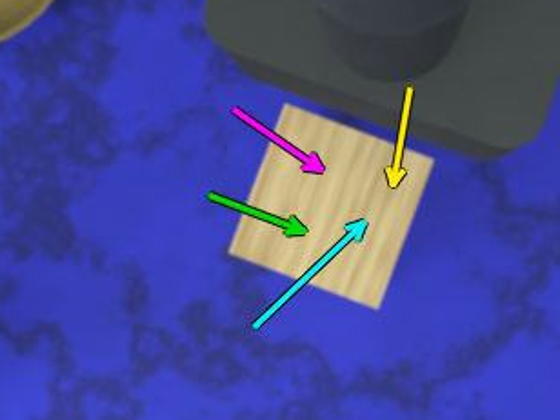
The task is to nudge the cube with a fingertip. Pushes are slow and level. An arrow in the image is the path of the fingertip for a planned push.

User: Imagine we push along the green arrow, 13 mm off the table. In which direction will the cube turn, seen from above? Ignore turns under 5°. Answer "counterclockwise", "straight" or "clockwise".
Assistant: counterclockwise
